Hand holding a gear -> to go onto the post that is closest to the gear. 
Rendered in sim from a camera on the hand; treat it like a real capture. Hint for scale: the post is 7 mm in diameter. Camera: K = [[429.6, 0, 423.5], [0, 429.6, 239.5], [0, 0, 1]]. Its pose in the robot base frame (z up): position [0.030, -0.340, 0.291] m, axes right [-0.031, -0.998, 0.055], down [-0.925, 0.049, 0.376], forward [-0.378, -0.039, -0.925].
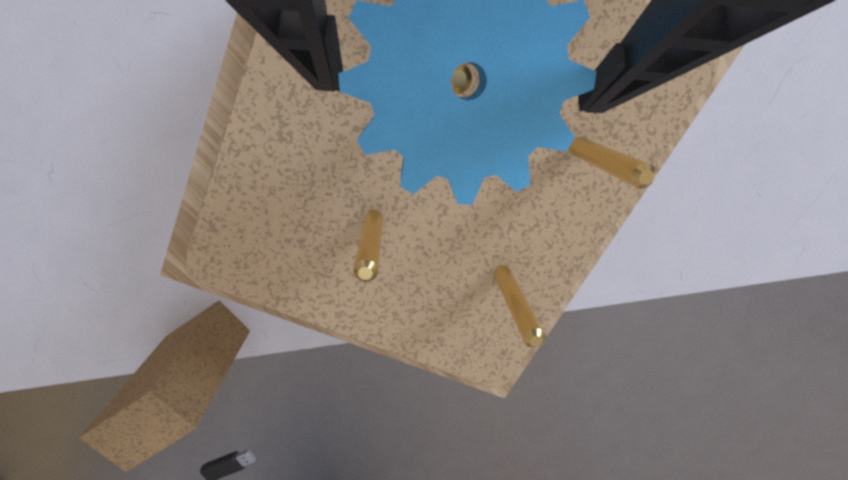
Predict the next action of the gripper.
It's lined up and straight, so guide it straight on.
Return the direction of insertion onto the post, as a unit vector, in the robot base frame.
[0.00, 0.00, -1.00]
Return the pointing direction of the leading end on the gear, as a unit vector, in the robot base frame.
[0.00, 0.00, -1.00]
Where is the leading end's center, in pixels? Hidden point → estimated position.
[462, 79]
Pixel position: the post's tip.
[458, 78]
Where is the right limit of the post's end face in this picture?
[466, 78]
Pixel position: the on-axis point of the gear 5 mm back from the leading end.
[466, 80]
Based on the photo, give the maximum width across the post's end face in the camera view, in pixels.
18 px
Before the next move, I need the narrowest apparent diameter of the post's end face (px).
16 px
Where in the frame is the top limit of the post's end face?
[458, 69]
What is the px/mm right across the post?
4.2
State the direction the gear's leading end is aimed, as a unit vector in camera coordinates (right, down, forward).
[-0.05, -0.38, 0.92]
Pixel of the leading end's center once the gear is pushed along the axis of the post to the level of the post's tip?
[458, 78]
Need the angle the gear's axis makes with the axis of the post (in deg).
0°
